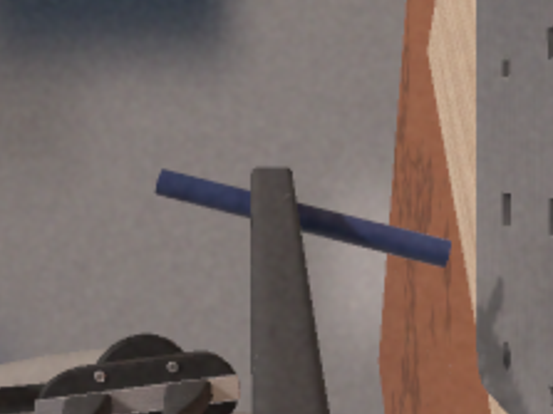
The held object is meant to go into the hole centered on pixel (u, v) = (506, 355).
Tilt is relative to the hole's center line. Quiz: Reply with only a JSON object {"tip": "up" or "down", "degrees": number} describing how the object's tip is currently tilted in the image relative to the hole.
{"tip": "down", "degrees": 13.6}
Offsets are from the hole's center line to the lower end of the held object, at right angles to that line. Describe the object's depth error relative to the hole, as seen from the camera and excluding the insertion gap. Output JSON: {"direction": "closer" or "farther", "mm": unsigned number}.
{"direction": "closer", "mm": 4}
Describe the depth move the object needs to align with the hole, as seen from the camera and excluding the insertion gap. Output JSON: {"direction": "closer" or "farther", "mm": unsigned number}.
{"direction": "farther", "mm": 4}
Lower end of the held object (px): (447, 254)
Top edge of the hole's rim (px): (506, 340)
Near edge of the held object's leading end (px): (449, 253)
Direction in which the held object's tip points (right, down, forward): [0.96, 0.24, -0.12]
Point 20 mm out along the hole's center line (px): (394, 353)
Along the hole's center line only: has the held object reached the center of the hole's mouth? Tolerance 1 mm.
No
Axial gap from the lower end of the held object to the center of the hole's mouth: 11 mm
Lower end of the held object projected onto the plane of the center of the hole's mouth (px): (508, 255)
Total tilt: 13.6°
